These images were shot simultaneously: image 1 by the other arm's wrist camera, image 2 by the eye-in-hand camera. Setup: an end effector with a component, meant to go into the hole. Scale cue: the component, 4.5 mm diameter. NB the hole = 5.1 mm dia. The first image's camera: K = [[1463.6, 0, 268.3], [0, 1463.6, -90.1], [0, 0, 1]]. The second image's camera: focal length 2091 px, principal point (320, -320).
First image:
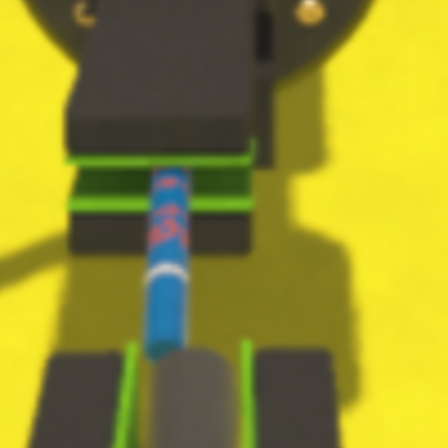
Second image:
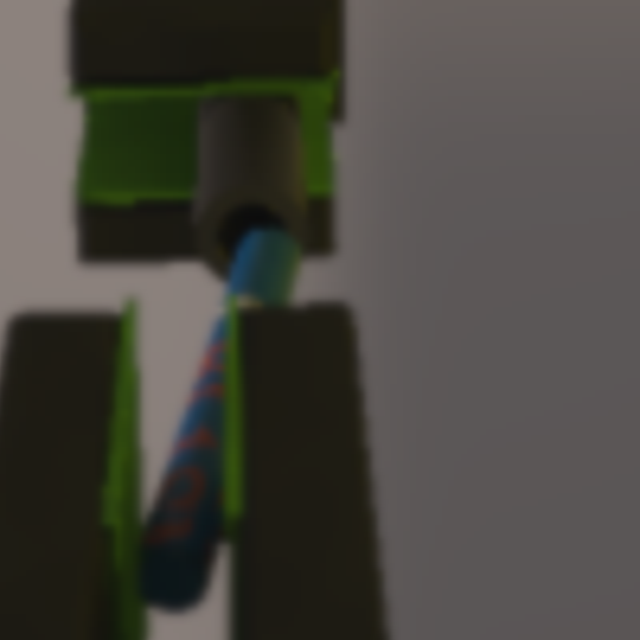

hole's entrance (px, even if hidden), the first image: (192, 387)
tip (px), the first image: (164, 353)
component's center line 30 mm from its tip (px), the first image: (170, 180)
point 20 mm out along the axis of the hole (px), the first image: (192, 282)
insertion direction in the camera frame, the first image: [0.05, 0.25, -0.97]
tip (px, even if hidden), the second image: (271, 254)
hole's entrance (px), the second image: (252, 236)
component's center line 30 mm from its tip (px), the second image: (191, 508)
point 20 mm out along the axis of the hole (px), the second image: (254, 379)
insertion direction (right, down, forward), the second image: [-0.04, -0.21, 0.98]
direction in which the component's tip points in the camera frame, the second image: [0.13, -0.22, 0.97]
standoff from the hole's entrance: 8.3 mm
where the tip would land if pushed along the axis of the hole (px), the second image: (269, 201)
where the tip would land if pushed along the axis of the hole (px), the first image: (162, 401)
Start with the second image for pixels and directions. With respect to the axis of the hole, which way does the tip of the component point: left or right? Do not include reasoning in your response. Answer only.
right
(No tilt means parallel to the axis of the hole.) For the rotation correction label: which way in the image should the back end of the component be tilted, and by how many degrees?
Right, 10°
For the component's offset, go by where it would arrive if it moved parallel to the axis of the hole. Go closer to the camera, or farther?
Farther.
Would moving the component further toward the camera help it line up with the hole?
No
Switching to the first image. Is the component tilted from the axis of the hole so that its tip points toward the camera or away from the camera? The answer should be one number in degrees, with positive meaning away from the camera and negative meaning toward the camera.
10
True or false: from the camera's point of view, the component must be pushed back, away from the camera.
False
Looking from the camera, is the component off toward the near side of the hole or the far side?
Far side
